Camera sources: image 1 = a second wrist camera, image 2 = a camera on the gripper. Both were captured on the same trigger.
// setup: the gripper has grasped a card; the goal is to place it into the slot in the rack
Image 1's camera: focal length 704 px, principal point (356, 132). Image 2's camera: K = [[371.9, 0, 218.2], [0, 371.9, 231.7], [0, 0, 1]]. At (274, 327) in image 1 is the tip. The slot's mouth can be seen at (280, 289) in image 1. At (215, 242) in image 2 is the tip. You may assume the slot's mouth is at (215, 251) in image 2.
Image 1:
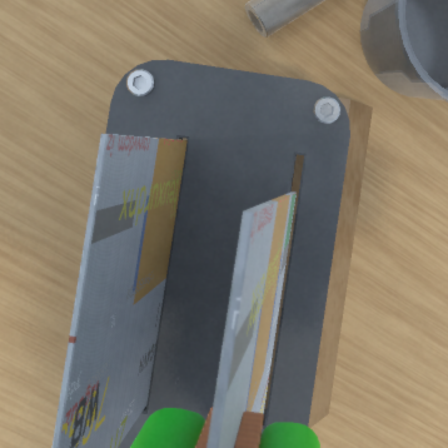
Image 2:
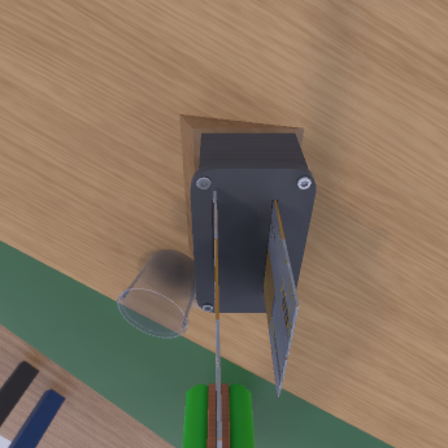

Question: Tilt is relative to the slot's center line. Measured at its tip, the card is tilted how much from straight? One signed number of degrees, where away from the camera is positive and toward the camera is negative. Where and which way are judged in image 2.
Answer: -2°
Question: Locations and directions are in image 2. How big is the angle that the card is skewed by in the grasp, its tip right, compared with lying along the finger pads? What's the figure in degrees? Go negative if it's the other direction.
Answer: -1
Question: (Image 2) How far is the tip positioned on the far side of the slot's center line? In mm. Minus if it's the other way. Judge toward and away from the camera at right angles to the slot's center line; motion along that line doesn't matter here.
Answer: -7.1
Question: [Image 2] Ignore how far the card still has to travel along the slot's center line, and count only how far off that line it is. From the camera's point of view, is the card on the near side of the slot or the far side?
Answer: The near side.
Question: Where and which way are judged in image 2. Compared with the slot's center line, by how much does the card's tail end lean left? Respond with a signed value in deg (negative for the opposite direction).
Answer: -1
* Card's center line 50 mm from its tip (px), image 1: (246, 409)
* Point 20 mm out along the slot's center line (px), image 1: (273, 312)
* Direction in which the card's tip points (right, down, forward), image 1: [-0.05, 0.07, 1.00]
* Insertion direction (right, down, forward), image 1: [-0.05, 0.03, 1.00]
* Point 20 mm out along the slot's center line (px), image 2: (215, 286)
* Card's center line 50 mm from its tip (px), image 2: (217, 349)
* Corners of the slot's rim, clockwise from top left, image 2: (212, 201), (217, 201), (217, 292), (213, 292)
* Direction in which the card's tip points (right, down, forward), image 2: [-0.02, -0.67, 0.74]
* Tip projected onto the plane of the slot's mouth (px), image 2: (215, 239)
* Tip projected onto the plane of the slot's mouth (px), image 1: (274, 324)
